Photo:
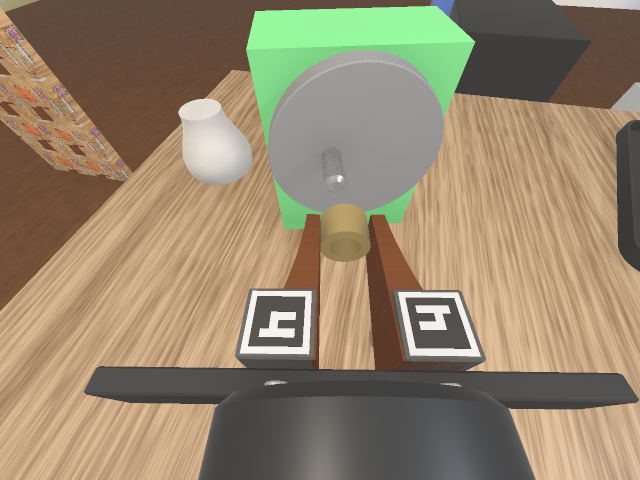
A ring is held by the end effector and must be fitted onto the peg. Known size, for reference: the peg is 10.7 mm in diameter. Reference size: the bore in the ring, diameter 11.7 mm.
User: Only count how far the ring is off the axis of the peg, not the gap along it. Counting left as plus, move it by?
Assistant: 1.2 mm
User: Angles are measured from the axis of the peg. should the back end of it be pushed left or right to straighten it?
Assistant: right
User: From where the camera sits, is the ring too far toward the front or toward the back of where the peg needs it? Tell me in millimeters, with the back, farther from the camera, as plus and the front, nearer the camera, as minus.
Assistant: -2.3 mm
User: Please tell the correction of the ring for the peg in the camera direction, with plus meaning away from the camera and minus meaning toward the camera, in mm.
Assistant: +2.3 mm
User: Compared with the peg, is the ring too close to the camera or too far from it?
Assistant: Too close
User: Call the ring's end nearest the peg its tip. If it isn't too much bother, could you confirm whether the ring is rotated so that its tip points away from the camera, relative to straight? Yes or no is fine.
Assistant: Yes
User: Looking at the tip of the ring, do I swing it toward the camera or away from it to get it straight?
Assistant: Toward
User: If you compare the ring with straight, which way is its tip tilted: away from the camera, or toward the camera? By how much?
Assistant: Away from the camera, 5 degrees
